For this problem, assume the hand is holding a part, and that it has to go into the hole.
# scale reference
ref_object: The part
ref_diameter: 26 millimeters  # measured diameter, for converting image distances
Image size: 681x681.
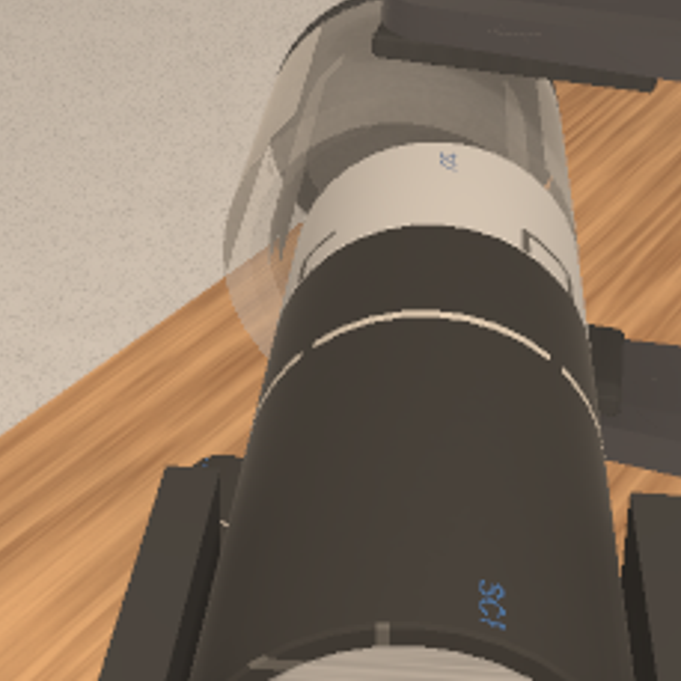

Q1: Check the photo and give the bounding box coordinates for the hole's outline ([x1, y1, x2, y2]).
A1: [266, 138, 534, 376]

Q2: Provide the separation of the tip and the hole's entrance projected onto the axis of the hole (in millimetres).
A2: 7.0

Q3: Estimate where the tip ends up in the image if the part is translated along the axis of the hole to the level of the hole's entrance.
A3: [439, 225]

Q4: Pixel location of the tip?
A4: [436, 268]

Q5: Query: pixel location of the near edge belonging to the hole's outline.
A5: [409, 138]

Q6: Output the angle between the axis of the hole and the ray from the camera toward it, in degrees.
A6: 33.7

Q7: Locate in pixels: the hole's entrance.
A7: [400, 260]

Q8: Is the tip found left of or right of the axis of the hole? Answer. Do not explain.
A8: Right

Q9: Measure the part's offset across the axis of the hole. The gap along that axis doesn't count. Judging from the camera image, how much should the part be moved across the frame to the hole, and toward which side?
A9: 3.5 mm toward the left

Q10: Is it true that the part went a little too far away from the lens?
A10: No

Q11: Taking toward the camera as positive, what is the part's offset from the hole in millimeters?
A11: 4.2 mm

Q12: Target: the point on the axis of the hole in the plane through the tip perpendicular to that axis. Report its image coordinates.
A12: [395, 305]

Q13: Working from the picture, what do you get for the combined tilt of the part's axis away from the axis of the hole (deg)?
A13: 0.1
